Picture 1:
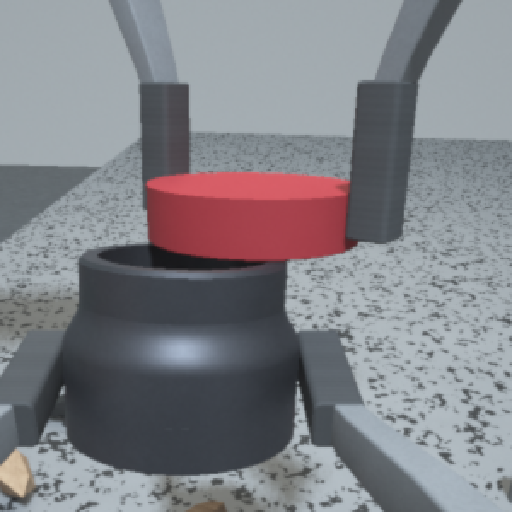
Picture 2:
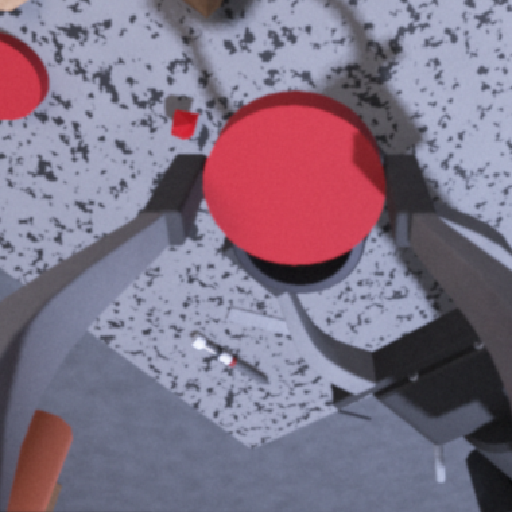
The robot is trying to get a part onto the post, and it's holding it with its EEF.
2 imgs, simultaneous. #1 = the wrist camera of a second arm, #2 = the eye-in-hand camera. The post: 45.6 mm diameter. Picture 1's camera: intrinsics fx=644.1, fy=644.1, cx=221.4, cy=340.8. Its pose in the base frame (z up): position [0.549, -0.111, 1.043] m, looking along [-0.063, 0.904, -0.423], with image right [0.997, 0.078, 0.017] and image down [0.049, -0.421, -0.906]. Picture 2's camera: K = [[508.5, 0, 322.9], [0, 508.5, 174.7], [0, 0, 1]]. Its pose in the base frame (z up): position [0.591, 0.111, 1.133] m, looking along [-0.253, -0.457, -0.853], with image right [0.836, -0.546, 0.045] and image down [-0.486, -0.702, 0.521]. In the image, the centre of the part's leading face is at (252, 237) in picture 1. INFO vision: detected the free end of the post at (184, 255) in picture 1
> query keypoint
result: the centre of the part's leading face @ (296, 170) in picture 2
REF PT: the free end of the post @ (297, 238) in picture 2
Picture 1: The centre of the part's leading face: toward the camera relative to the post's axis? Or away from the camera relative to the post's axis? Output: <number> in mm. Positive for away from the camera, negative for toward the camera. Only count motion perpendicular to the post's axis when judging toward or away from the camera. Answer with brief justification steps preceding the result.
Picture 1: leading end at (252, 237), post at (184, 255)
Picture 2: leading end at (296, 170), post at (297, 238)
Let g be the gap along the axis, d the offset away from picture 1's camera, and s the offset to the right in picture 1
s ≈ 15.8 mm
In picture 1 it looks 5.1 mm out along the axis: 0.99 g + 0.14 d - 0.01 s = 5.1
In picture 2 it looks -3.7 mm across the axis (right is positive): -0.73 d + 0.68 s = -3.7
Solving: g = 2.5 mm, d = 19.8 mm
Answer: +19.8

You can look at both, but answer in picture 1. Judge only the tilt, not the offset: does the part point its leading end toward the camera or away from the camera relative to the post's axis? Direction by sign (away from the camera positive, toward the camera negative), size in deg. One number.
+5

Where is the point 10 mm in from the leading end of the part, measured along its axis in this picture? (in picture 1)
(253, 196)

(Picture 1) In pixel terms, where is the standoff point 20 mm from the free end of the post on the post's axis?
(185, 161)

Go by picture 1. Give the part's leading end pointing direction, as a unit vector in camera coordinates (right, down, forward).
[-0.01, 0.94, 0.35]

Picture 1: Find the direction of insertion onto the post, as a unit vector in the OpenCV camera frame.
[-0.03, 0.96, 0.27]

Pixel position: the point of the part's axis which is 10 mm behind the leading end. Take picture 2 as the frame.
(295, 186)

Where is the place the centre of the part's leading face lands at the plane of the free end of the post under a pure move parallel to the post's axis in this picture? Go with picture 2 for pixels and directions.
(297, 168)

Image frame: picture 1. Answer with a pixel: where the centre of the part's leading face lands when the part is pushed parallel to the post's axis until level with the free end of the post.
(252, 246)

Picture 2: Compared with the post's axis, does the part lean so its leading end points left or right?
left

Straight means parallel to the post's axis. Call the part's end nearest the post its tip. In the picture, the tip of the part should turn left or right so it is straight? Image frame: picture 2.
right
